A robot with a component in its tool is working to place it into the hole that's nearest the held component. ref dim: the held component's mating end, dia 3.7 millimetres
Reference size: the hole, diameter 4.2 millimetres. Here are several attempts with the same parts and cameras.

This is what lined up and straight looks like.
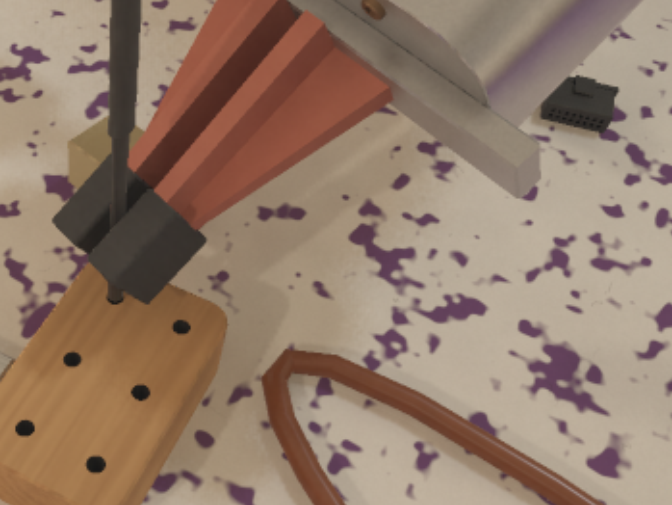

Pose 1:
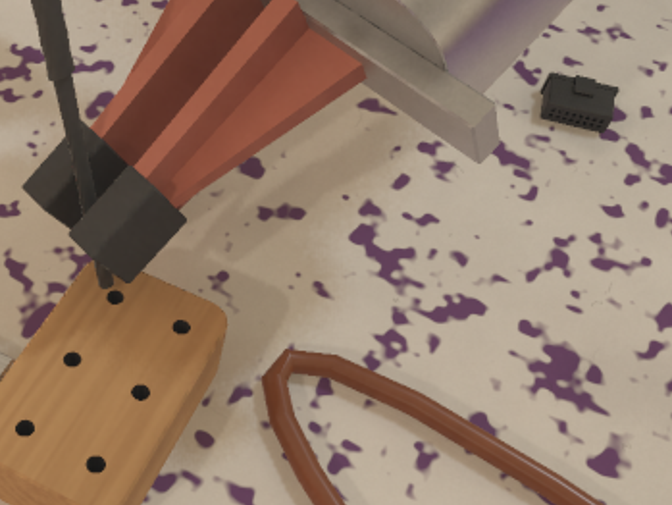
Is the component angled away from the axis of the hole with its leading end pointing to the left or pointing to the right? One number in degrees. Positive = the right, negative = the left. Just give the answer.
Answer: 11

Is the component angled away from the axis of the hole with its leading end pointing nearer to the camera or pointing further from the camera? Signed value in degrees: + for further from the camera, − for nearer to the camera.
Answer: -17

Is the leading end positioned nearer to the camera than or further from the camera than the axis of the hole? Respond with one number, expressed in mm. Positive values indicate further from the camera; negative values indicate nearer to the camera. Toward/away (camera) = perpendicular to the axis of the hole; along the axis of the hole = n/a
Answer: 3

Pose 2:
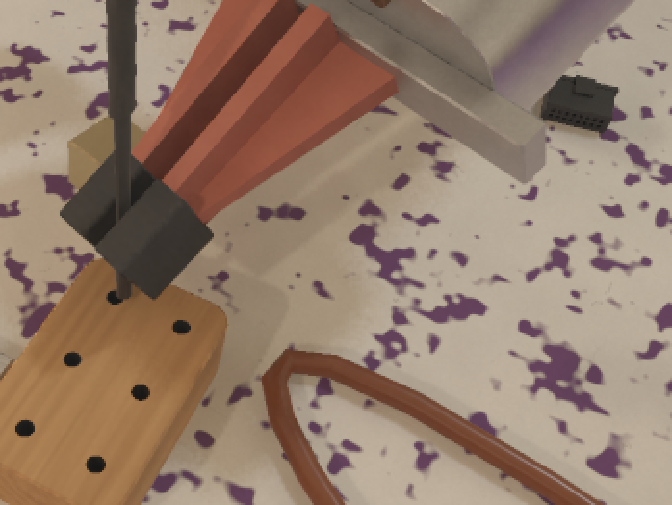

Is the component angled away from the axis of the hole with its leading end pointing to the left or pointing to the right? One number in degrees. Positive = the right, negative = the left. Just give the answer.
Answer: 2

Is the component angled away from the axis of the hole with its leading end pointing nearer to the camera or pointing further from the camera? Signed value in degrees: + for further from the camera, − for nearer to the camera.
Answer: -5

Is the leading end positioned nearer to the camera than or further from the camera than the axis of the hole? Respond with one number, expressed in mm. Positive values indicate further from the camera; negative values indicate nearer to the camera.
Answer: 0

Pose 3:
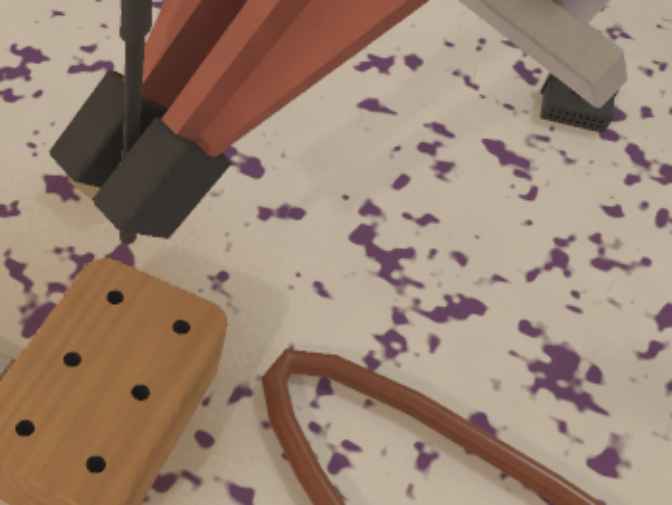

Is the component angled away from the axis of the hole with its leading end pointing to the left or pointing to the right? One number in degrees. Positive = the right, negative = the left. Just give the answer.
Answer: 1

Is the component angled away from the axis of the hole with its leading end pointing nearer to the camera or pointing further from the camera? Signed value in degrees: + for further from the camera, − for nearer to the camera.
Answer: 0

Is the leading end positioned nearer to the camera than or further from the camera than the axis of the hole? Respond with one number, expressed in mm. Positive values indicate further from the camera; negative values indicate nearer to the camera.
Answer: -3
